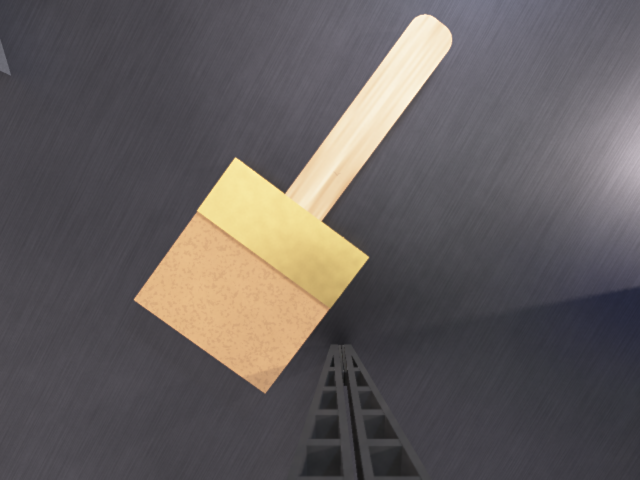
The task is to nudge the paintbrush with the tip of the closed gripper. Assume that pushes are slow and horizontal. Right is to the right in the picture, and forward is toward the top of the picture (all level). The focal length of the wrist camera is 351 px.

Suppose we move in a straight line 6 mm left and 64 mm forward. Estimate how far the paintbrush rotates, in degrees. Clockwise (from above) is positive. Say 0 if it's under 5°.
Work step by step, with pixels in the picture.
The push goes from (340, 350) to (326, 203).
In the picture, it goes mostly up.
The center of mass is at (289, 227).
The push's line passes right of the center of mass.
Pushing up, right of the center of mass, turns it counterclockwise.
Answer: -21
